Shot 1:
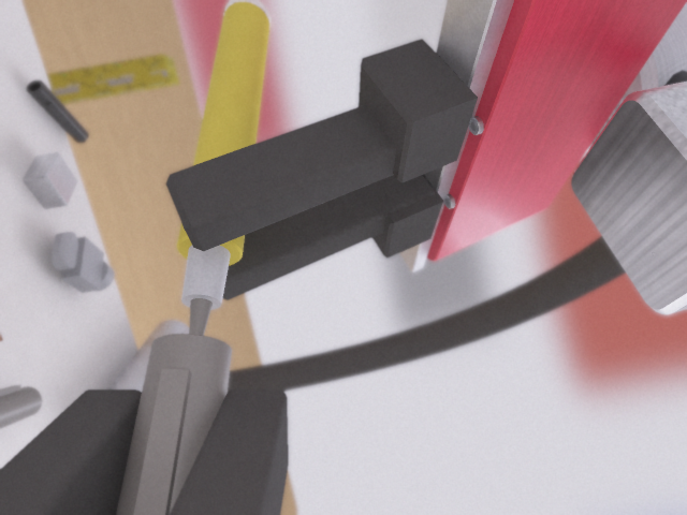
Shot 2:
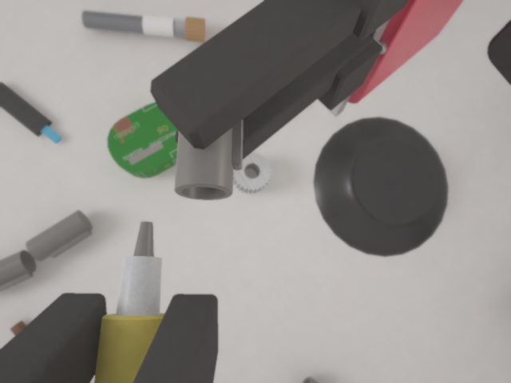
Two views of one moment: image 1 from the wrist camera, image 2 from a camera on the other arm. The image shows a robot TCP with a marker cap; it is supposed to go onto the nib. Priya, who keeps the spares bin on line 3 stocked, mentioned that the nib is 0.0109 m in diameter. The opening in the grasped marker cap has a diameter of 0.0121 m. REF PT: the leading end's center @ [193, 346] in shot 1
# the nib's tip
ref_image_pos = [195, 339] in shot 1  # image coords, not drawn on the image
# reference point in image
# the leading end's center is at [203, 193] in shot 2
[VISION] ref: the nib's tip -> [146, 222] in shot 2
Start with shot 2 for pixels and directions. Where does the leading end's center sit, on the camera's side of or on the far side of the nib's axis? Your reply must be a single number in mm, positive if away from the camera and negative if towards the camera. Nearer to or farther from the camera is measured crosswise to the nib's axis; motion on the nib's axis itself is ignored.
-8.3
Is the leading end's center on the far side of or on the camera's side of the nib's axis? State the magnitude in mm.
Camera's side, 8.3 mm
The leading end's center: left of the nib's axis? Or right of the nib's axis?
Right
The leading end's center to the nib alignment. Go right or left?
Left
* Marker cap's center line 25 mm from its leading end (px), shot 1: [170, 482]
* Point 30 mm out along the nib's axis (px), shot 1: [173, 476]
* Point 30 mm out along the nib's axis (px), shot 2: [156, 124]
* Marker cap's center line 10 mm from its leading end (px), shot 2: [205, 158]
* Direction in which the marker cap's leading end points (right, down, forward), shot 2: [-0.01, 0.96, -0.27]
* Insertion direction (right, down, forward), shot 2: [-0.01, 0.96, -0.27]
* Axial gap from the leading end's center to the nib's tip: 7.3 mm
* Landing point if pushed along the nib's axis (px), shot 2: [202, 219]
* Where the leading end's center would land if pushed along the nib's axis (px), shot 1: [198, 313]
